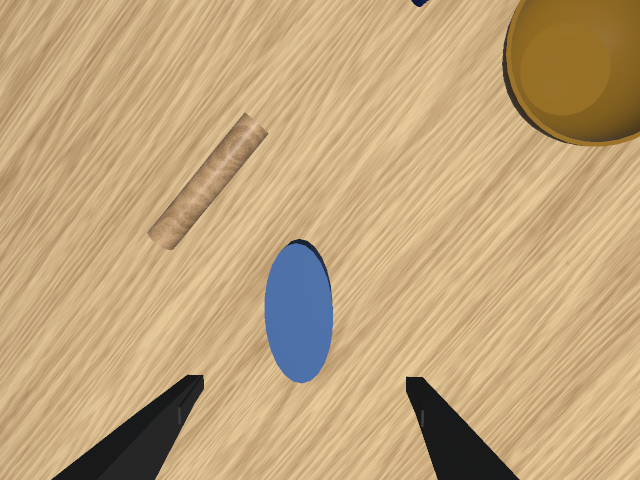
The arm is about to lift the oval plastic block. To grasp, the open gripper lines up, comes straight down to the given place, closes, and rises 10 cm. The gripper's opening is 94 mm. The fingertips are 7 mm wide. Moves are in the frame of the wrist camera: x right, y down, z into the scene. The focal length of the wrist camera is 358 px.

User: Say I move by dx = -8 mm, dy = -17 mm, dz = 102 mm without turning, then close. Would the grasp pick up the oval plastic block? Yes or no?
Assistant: Yes

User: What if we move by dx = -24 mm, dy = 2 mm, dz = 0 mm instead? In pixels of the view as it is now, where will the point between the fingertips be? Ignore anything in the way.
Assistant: (252, 386)
